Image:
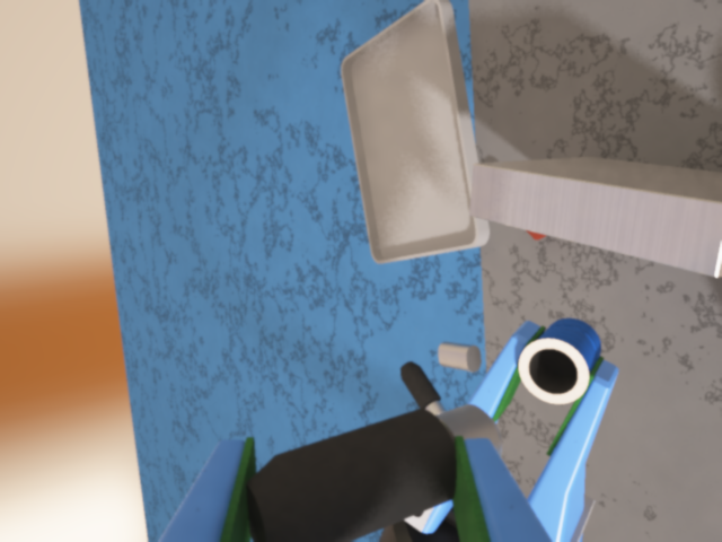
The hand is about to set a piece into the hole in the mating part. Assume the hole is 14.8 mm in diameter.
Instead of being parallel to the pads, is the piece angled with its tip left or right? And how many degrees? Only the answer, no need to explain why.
Right, 61.4°

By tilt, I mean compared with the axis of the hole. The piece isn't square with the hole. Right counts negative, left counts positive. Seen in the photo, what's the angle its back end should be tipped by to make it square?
-29.4°

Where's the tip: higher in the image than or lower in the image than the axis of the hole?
Higher

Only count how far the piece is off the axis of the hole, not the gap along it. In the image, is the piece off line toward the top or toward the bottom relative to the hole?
Toward the top
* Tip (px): (486, 434)
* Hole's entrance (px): (552, 371)
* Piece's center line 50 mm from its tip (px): (265, 515)
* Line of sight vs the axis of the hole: 28.2°
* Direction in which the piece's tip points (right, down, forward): [0.87, -0.17, 0.46]
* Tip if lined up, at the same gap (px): (477, 477)
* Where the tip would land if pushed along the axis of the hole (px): (561, 337)
